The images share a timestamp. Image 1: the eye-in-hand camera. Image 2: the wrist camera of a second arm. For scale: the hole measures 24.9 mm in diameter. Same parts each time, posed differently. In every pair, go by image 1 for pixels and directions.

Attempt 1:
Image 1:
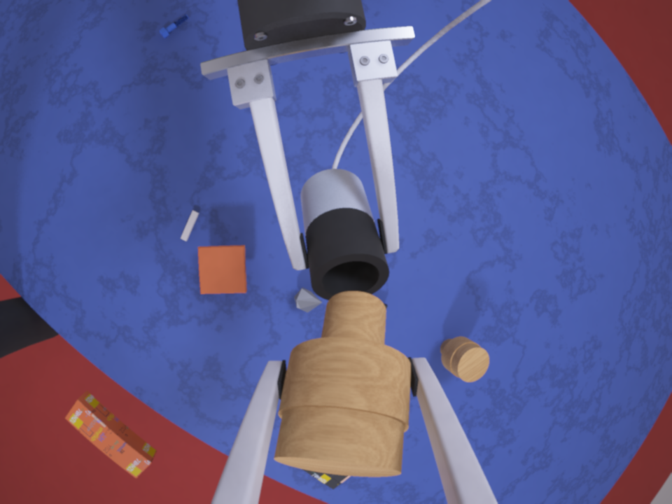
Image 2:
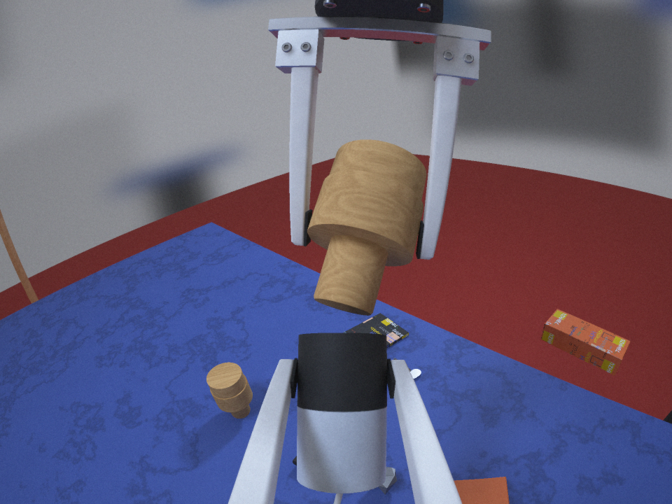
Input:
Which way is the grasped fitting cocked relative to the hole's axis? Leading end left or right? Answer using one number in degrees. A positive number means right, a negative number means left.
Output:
15
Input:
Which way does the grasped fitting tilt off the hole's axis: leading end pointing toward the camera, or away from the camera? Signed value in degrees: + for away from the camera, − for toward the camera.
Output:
3
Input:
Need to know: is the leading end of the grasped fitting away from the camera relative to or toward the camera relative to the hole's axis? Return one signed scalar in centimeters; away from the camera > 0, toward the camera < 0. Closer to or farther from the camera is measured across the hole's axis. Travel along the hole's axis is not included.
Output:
0.34
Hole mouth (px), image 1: (350, 279)
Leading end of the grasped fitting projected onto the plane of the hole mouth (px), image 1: (351, 284)

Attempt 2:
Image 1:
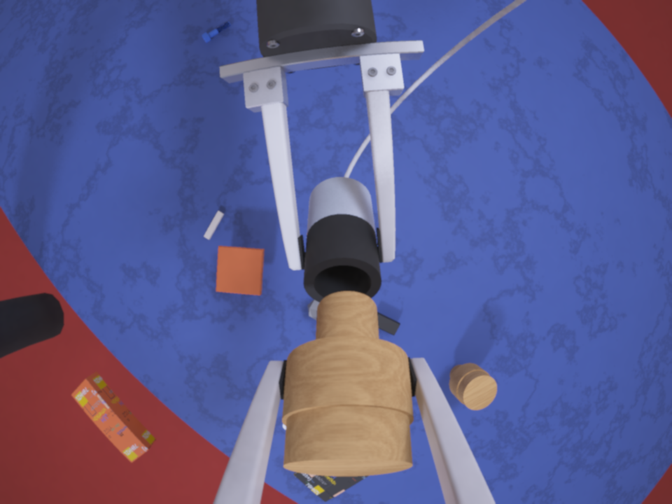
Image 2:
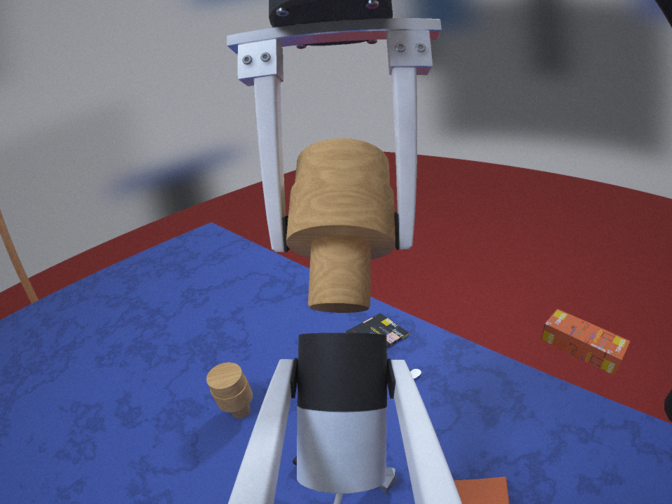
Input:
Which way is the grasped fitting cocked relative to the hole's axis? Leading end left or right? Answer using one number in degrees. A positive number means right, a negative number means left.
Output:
1
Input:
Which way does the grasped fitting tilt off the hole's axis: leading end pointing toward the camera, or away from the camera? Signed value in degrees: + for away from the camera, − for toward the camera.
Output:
-1
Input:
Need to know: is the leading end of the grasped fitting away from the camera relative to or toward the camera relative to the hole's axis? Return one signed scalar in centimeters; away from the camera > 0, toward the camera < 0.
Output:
0.18
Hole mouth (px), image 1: (342, 284)
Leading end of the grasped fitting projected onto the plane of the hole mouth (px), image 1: (346, 286)

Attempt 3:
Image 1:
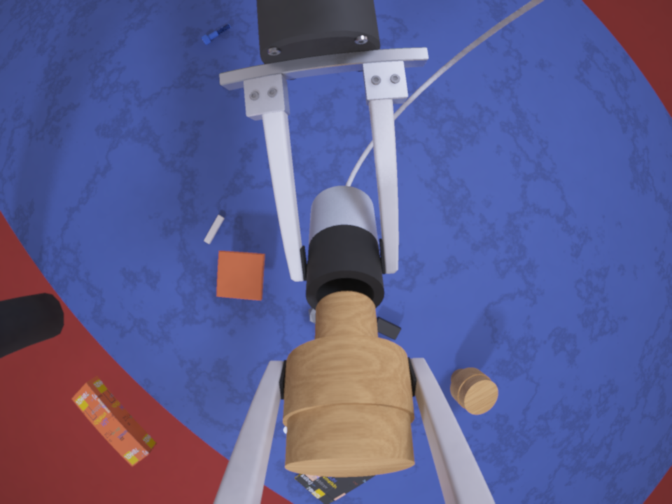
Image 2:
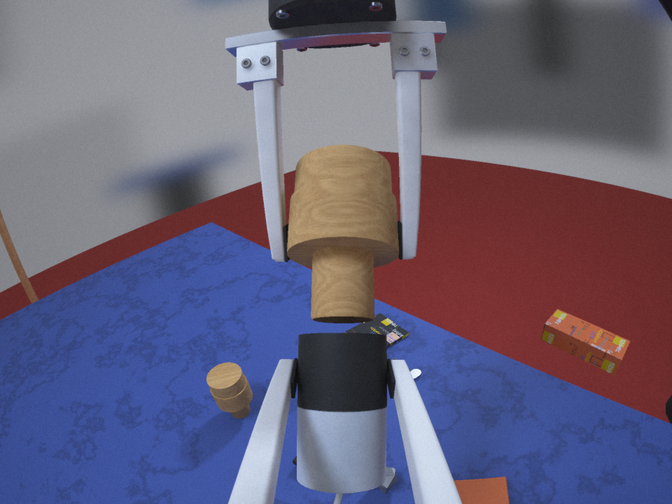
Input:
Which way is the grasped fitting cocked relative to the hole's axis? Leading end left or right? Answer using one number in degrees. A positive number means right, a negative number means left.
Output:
0
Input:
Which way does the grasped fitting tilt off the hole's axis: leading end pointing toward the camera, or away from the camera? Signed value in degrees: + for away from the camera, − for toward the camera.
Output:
0
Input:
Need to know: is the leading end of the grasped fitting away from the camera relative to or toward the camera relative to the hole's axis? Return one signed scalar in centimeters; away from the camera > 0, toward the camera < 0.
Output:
0.00
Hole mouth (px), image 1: (345, 296)
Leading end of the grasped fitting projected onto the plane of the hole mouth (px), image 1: (345, 296)

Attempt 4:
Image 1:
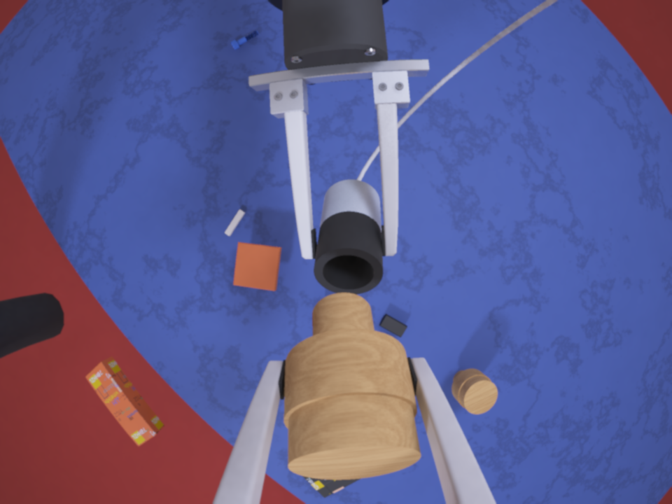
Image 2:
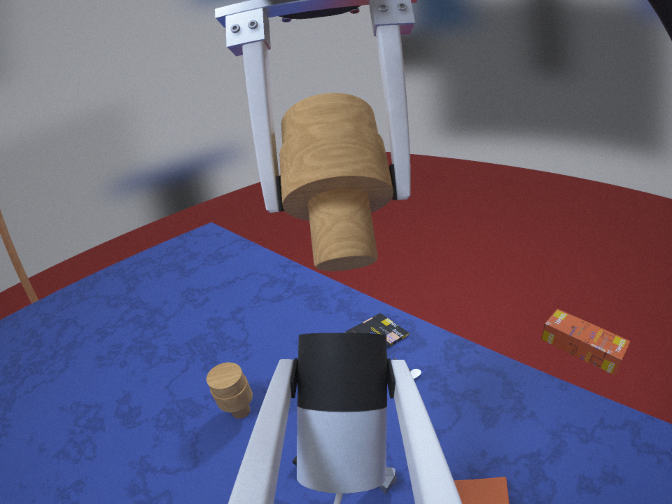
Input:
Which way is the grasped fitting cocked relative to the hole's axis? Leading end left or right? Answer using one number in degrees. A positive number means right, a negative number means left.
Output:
-7
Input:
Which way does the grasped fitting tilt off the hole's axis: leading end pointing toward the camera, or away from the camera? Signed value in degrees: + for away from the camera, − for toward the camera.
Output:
4
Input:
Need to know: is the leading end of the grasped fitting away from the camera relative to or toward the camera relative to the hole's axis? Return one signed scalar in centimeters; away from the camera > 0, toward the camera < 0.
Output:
-0.60
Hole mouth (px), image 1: (348, 273)
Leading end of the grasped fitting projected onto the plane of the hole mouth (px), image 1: (344, 264)

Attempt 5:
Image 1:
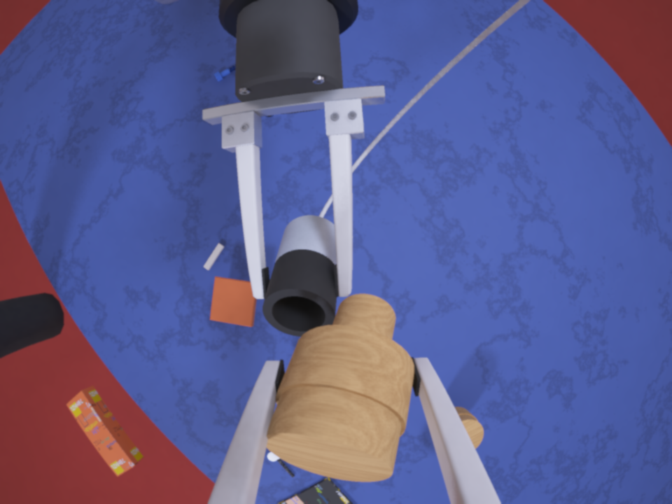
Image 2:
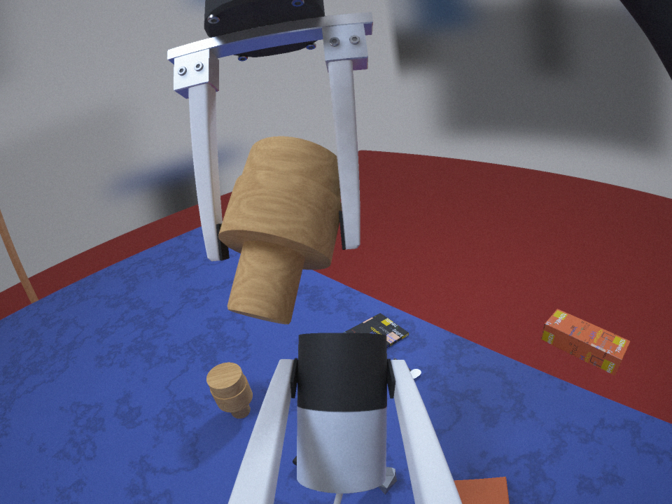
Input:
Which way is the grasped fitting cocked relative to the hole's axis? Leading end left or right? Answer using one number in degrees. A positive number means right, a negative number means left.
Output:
11
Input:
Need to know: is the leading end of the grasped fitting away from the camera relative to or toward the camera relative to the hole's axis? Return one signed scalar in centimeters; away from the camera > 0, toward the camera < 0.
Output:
-1.22
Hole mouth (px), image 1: (298, 314)
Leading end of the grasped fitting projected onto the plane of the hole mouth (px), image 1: (367, 303)

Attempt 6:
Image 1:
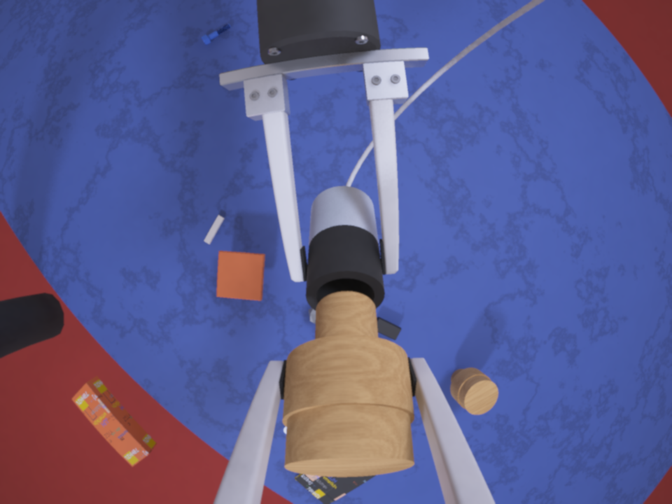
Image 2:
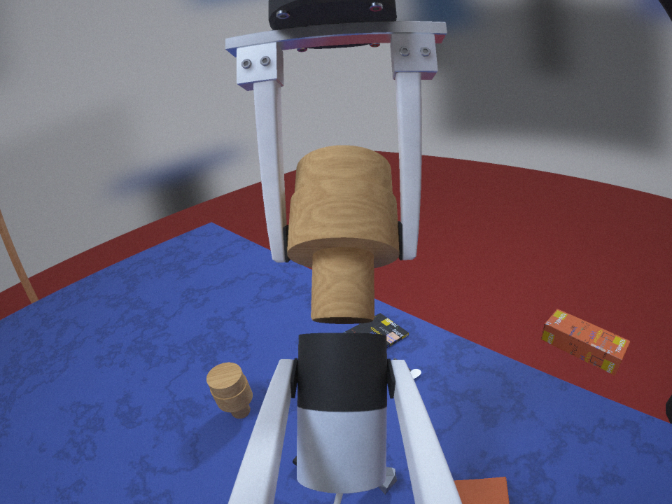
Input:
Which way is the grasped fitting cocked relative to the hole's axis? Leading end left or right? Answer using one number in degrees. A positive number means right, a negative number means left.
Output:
0
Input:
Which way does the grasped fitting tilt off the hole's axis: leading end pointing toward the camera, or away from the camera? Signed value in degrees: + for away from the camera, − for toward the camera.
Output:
0
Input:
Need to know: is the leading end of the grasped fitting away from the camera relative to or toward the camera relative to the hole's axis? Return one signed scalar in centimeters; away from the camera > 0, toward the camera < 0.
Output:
0.00
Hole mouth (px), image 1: (345, 296)
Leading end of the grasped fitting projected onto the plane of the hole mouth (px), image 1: (345, 296)
